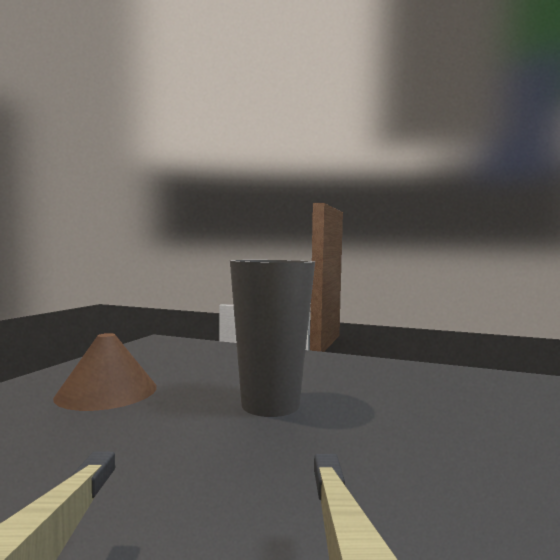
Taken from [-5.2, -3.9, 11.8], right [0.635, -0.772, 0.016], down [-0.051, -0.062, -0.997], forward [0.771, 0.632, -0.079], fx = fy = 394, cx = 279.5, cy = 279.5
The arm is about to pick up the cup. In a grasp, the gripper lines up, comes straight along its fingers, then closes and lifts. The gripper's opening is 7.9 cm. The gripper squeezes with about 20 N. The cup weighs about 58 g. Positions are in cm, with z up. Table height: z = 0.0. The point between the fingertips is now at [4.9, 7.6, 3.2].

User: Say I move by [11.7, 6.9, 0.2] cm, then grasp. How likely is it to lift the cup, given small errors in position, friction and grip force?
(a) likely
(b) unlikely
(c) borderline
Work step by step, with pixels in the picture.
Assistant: Open fingertips: [219, 360] and [326, 362]
Their height above the table: 3.5 cm
Way in: clear.
The fingers overlap it by 2.0 cm from their tips.
Width at the pads: 4.7 cm
Once gripped, the pads press on it about 10° from head-on.
Weight: about 58 g
Center of mass: [271, 335]
The pads can hold that.
Answer: a
